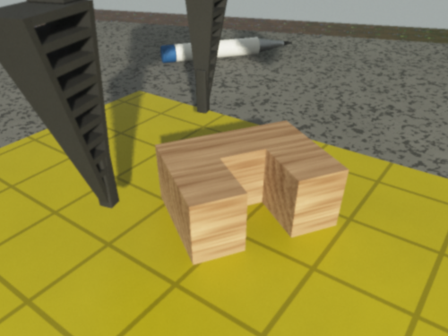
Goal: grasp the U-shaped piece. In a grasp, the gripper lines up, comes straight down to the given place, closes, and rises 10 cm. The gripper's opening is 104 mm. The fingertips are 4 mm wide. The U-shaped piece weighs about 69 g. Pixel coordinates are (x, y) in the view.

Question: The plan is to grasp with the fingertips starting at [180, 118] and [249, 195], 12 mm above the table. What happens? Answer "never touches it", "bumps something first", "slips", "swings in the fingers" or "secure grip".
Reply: secure grip
